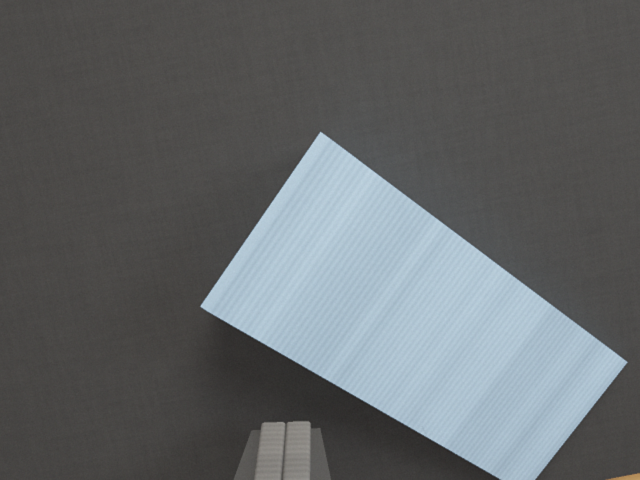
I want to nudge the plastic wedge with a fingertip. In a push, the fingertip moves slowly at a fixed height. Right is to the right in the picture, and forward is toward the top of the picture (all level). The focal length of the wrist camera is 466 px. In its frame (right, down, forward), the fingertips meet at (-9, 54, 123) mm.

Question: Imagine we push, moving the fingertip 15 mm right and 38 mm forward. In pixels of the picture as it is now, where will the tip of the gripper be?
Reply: (346, 305)

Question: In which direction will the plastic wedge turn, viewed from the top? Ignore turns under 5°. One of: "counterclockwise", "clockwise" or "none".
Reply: clockwise
